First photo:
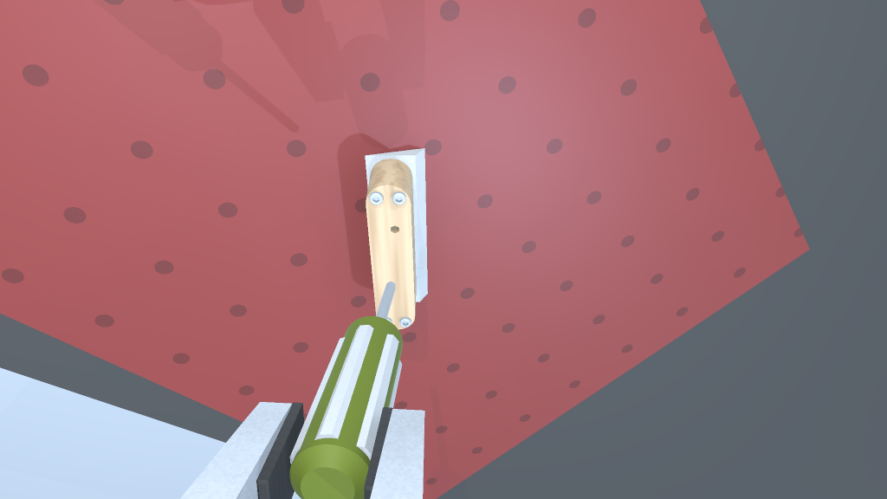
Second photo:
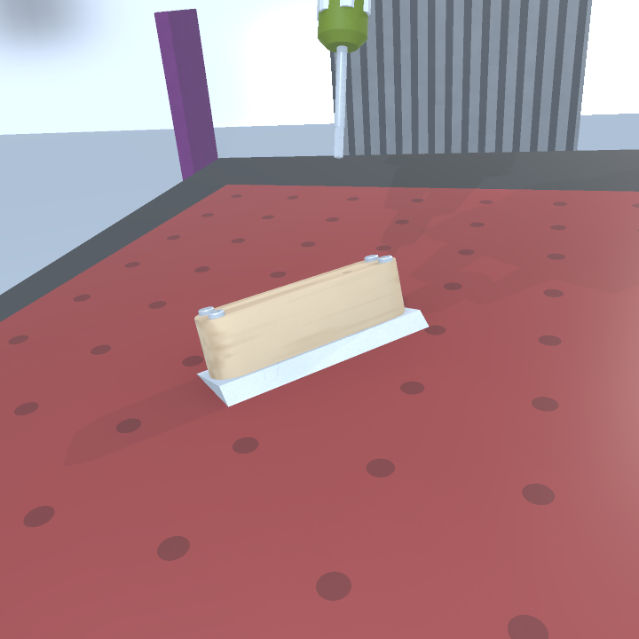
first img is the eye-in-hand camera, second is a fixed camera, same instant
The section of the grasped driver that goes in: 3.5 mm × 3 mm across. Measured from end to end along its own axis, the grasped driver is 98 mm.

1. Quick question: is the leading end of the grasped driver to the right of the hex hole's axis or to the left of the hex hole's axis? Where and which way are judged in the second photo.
Right

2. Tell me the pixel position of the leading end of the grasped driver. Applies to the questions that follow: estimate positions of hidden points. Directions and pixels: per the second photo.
[338, 157]

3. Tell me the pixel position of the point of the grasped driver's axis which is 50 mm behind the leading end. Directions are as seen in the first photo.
[367, 361]

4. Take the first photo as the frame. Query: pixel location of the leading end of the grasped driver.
[391, 285]

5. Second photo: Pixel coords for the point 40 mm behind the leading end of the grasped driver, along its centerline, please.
[342, 37]

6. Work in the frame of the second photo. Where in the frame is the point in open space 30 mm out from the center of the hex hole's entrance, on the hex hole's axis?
[330, 187]

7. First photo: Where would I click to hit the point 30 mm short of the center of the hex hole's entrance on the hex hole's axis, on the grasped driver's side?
[390, 278]

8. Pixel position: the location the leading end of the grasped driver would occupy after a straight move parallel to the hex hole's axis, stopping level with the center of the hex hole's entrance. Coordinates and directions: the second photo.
[360, 268]

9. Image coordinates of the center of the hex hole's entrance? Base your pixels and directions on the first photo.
[394, 229]

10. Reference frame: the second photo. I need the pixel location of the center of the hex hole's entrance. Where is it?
[347, 272]

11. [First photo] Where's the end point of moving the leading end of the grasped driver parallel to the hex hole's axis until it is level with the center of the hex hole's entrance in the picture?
[397, 219]

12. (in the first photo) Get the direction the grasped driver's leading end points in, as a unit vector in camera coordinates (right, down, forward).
[0.05, -0.35, 0.93]

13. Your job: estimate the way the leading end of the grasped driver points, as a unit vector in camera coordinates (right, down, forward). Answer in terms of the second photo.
[-0.03, 1.00, 0.05]

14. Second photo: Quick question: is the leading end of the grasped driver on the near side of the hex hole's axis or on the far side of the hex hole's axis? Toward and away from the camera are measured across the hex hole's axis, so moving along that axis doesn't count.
Far side

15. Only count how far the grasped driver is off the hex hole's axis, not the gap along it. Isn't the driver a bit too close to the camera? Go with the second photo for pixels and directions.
No

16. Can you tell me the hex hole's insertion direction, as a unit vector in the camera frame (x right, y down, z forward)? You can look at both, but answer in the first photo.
[-0.01, -0.62, 0.78]

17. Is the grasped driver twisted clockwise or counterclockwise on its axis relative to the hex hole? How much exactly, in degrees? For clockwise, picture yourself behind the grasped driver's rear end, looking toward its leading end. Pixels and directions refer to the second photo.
Unclear from this view: somewhere between 10 degrees clockwise and 18 degrees counterclockwise. I'd look again from closer, or from another side.

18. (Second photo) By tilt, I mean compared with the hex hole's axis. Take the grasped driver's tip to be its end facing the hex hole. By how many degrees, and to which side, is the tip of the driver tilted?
13° to the left

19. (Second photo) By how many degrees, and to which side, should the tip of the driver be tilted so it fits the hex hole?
13° to the right

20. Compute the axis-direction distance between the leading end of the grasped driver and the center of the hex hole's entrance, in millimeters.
39.1 mm

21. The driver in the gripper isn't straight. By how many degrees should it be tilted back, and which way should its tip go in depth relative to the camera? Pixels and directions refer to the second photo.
12°, tip away from the camera

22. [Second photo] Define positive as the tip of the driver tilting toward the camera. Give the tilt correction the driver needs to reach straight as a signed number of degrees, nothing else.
-12

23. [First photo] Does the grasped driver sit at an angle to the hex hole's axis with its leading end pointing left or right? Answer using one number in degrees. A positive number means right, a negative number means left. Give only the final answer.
5

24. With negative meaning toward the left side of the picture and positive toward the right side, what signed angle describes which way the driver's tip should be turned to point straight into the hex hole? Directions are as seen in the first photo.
-5°
